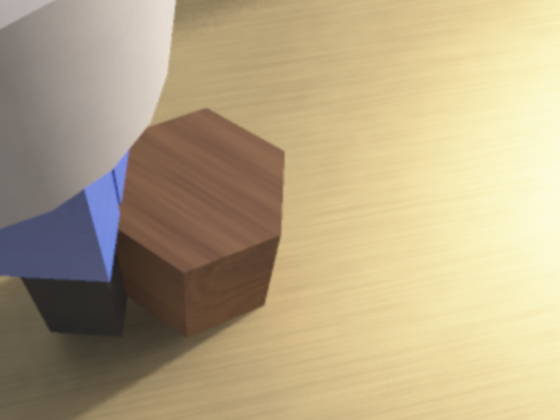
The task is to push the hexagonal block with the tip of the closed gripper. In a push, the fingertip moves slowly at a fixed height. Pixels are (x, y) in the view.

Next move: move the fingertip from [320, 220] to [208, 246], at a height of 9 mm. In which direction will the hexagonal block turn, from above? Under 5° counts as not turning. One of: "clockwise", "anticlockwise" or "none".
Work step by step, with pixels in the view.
In the view, it goes mostly left.
The center of mass is at [196, 225]. Projected to the push's height, it's at [196, 246].
The push's line passes through the center of mass.
Pushing left, through the center of mass, slides it with almost no turn.
Answer: none
